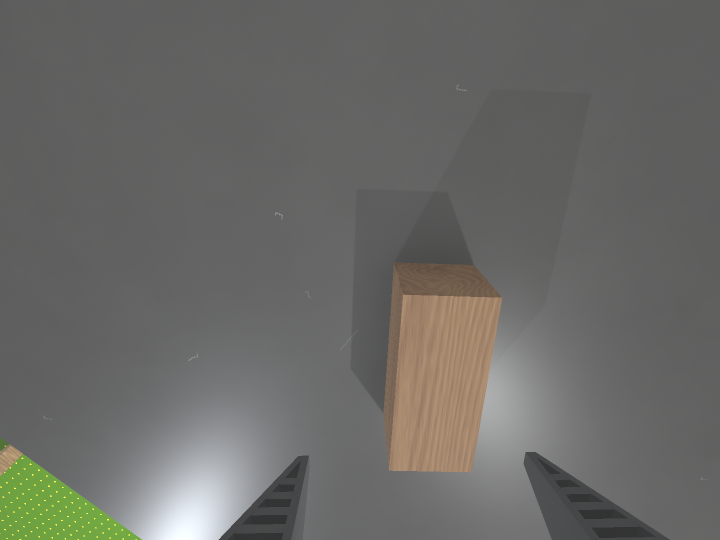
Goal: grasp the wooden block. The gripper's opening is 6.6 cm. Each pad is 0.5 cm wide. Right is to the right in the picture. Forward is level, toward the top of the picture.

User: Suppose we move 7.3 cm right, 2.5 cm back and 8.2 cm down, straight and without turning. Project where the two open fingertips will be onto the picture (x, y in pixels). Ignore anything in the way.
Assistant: (467, 371) and (591, 369)

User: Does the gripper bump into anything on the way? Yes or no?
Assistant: No

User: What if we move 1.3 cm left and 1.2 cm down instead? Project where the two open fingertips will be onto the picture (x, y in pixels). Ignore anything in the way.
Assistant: (275, 433) and (472, 430)

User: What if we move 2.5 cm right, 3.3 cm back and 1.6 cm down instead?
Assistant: (383, 495) and (560, 492)
